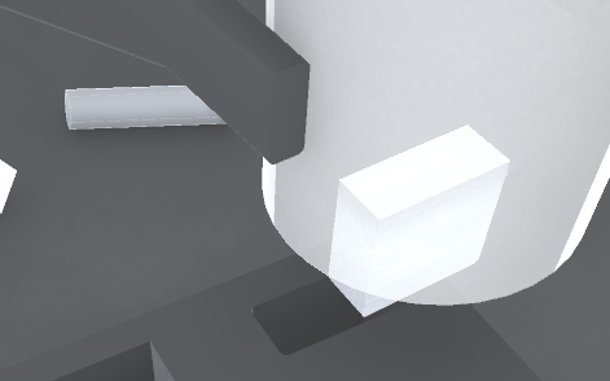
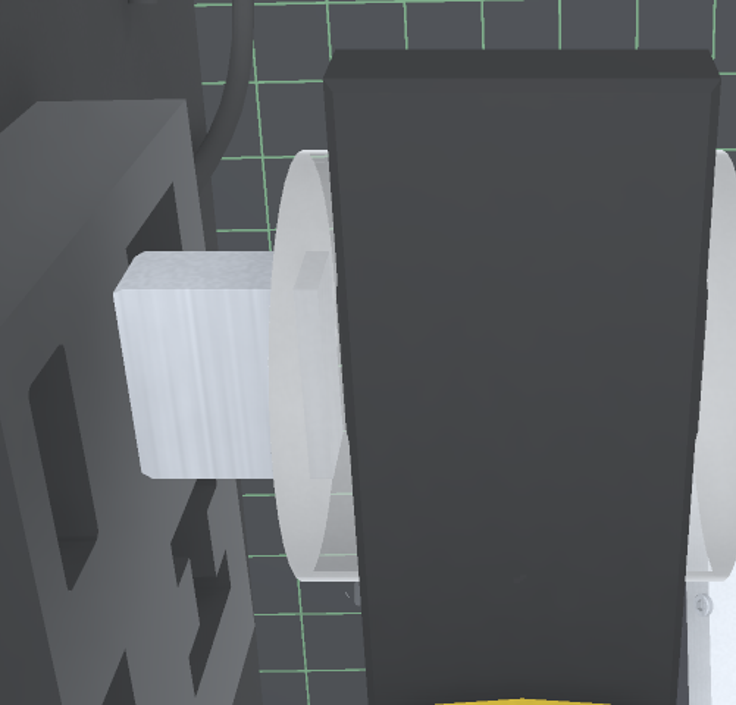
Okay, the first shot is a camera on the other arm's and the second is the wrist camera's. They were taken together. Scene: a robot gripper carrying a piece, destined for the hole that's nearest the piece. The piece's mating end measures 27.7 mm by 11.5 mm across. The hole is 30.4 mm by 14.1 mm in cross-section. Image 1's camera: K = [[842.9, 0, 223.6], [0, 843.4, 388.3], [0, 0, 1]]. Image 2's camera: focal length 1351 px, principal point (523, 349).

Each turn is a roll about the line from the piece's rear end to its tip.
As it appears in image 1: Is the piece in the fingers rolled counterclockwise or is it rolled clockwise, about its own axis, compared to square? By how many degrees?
0.0 degrees
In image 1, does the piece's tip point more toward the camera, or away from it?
away
